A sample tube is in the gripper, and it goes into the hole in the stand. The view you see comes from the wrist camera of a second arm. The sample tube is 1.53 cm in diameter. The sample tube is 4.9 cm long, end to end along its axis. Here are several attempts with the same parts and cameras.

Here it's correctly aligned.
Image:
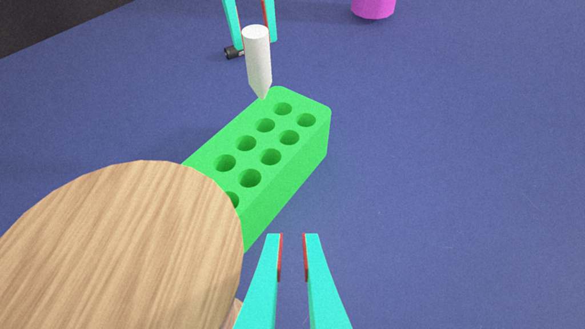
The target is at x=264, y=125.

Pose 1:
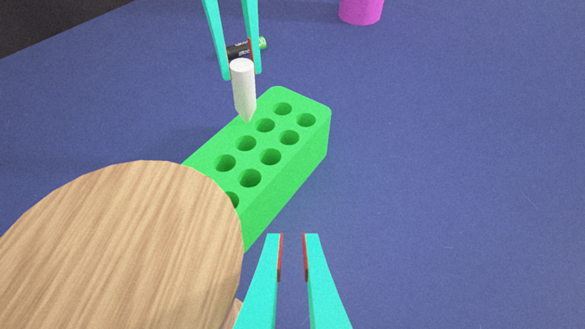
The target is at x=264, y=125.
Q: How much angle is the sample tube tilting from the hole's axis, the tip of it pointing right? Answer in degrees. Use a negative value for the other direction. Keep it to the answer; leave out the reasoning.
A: -3
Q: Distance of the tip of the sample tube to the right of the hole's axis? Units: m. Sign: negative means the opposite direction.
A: -0.0129
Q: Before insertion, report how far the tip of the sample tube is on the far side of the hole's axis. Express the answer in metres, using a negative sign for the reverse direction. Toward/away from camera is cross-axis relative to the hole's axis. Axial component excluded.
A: 0.0048
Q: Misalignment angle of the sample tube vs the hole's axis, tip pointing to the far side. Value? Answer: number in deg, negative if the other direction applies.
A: 0
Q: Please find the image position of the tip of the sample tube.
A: x=247, y=120
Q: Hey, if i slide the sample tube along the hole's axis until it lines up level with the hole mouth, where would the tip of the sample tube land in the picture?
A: x=247, y=122

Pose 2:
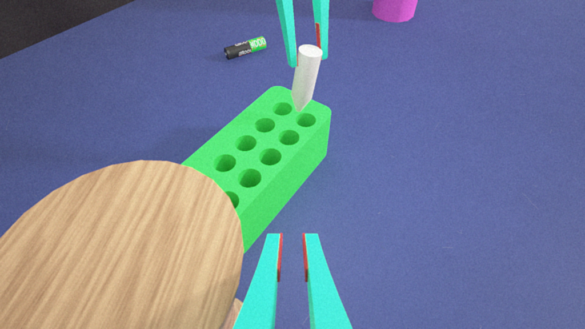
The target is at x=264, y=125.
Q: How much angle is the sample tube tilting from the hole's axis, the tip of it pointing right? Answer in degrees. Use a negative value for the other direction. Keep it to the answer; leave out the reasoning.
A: -9
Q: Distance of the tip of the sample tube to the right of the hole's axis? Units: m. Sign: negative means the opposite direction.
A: 0.0259
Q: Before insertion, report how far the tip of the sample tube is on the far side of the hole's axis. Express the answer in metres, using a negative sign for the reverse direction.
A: 0.0058
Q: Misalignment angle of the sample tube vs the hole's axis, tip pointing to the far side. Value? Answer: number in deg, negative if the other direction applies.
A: -3
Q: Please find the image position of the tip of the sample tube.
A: x=298, y=110
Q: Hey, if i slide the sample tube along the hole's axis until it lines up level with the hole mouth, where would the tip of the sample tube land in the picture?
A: x=298, y=118

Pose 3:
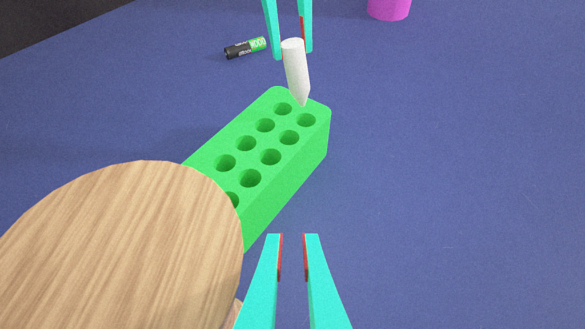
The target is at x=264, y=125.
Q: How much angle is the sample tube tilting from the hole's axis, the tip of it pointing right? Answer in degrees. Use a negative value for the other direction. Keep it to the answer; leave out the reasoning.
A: 9
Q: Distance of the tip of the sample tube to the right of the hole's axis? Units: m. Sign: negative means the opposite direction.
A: 0.0291
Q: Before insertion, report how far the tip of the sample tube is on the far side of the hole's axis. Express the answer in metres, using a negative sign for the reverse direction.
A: 0.0088
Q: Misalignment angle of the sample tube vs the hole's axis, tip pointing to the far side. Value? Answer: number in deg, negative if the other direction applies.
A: -7
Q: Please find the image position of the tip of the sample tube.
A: x=302, y=105
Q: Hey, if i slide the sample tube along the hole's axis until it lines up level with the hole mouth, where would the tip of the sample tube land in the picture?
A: x=302, y=115

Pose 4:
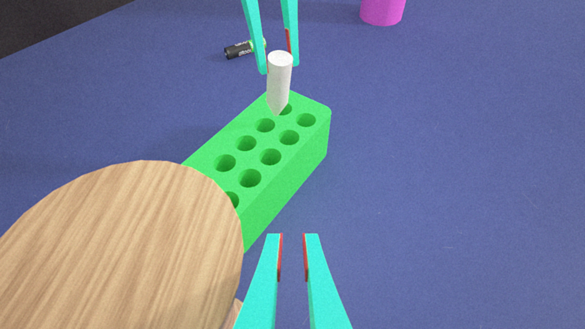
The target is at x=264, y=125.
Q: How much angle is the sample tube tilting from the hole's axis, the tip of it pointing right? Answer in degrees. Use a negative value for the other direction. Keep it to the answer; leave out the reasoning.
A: -6
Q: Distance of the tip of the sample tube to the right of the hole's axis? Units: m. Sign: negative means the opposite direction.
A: 0.0088
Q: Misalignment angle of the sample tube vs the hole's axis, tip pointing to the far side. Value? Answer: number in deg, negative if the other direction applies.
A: 3
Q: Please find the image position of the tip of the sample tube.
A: x=275, y=114
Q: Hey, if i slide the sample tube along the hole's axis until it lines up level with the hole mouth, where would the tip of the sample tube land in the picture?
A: x=276, y=124

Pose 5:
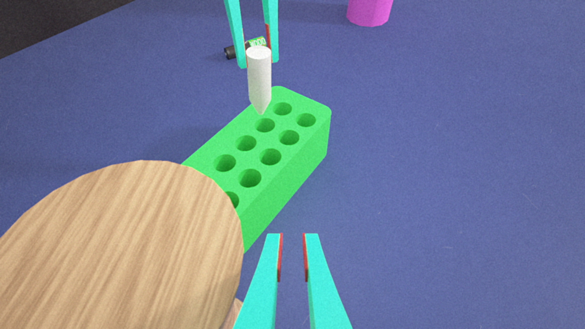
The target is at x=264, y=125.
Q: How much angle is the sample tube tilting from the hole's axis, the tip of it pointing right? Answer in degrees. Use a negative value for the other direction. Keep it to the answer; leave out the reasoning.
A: -4
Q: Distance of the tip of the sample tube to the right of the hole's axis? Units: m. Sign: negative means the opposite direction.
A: -0.0022
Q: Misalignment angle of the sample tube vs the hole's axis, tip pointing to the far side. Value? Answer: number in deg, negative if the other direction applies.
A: -1
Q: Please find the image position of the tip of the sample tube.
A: x=260, y=113
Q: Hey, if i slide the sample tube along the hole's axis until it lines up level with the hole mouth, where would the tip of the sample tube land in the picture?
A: x=262, y=125
